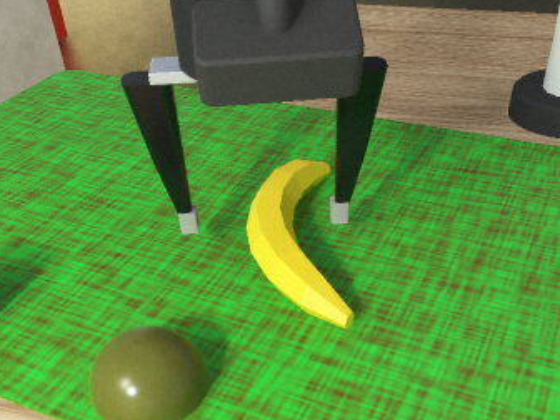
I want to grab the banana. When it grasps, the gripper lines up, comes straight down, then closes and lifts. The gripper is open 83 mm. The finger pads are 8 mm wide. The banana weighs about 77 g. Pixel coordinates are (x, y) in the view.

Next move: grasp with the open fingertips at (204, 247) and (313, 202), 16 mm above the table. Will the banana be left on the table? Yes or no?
Yes
